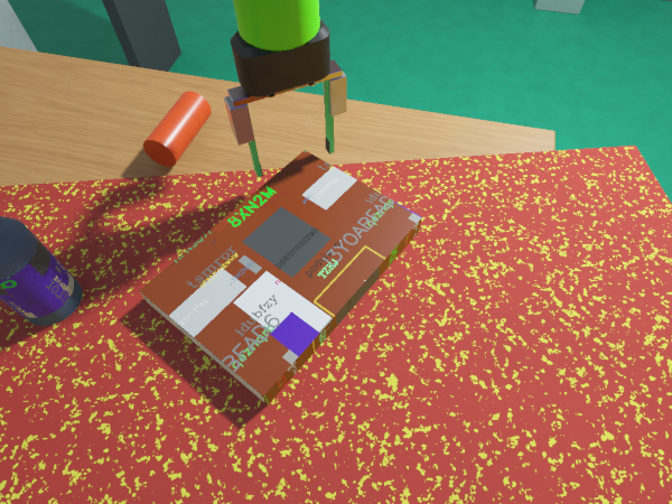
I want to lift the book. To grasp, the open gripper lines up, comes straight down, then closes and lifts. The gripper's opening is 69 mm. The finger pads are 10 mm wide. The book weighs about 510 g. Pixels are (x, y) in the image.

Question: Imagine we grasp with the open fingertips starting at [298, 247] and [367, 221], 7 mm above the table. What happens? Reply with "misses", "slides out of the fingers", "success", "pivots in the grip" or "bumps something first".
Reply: bumps something first
